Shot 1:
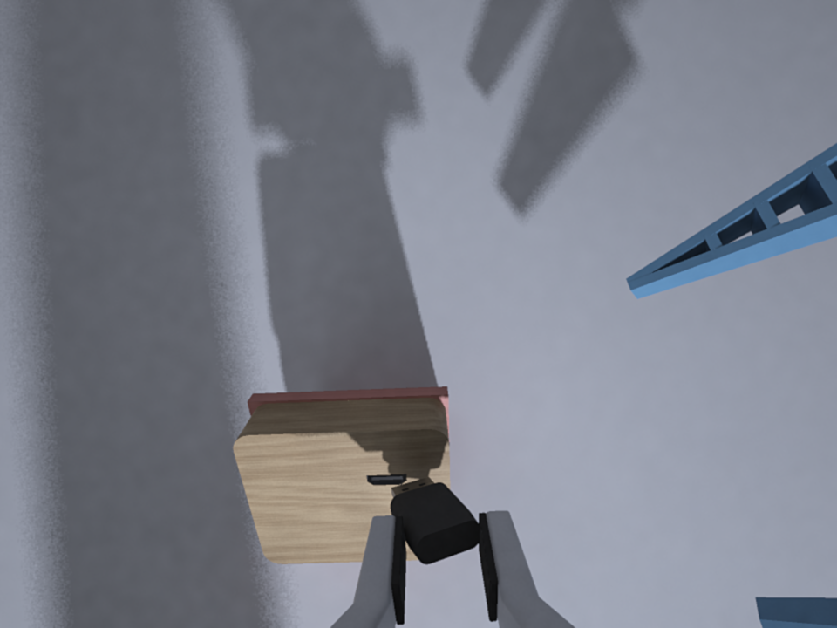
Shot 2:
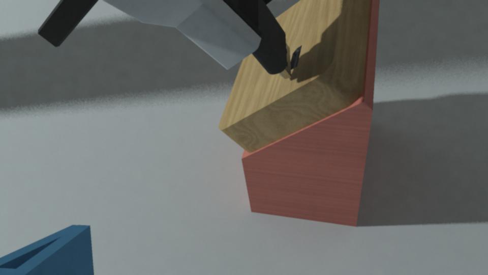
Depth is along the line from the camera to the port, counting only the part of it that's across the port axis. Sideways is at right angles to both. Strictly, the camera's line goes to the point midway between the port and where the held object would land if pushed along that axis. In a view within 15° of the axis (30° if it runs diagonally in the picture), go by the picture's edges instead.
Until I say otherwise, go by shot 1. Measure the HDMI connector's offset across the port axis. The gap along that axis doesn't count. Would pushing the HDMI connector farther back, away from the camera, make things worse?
No
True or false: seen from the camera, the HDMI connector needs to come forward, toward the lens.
False
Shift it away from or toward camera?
Away
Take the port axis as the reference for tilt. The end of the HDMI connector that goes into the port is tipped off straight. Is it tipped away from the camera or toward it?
away
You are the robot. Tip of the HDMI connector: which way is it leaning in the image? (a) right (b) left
b
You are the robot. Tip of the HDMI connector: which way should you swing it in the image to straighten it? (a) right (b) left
a
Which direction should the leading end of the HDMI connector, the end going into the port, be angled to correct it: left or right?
right
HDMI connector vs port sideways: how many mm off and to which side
8.6 mm, right
